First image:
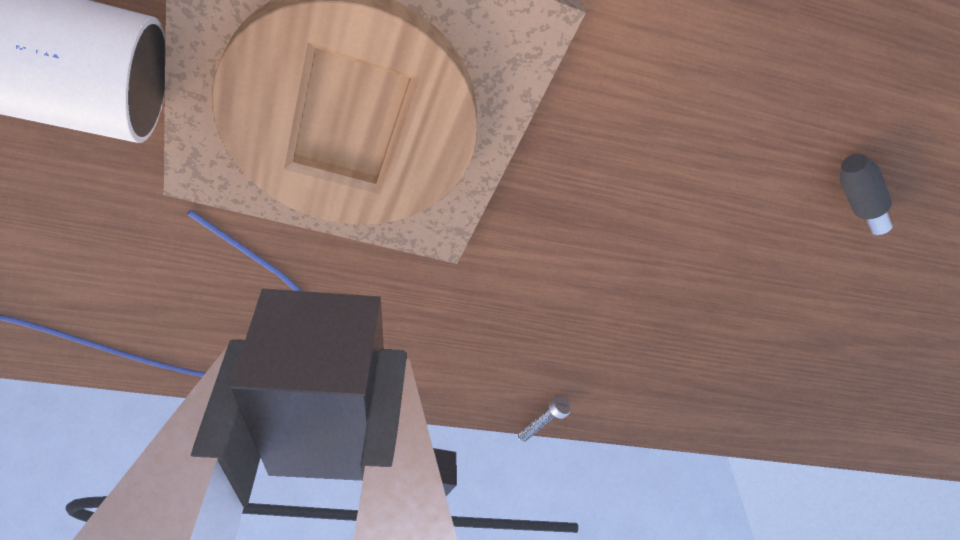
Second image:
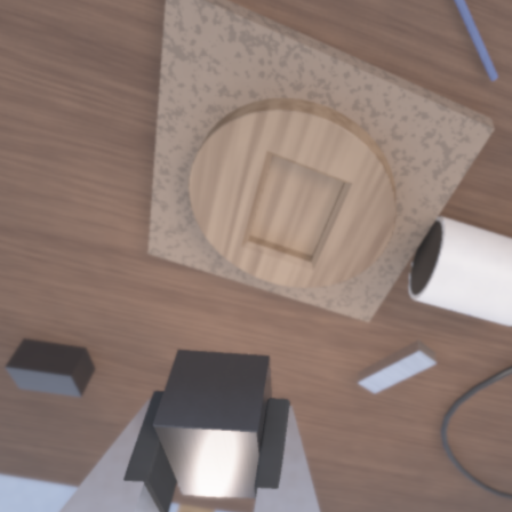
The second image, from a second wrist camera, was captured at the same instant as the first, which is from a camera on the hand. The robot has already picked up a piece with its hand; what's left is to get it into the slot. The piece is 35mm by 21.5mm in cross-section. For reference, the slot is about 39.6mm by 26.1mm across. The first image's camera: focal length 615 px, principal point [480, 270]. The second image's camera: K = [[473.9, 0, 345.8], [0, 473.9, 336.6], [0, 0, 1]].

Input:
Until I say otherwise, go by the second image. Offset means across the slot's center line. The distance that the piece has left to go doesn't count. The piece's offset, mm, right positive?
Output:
-5.0 mm
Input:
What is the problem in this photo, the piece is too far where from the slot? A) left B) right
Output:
A
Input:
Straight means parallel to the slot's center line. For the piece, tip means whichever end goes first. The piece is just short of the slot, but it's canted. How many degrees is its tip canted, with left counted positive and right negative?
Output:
+2°
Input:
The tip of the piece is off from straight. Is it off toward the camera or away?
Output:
away
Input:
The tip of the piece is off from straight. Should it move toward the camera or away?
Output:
toward
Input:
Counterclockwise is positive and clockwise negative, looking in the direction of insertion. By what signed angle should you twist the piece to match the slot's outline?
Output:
-16°
